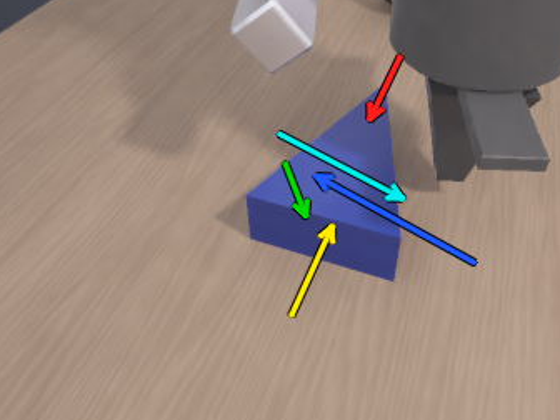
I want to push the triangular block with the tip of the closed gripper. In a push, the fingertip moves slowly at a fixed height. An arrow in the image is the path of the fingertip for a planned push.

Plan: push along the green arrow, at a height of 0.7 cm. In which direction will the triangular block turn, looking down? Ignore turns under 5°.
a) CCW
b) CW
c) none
a
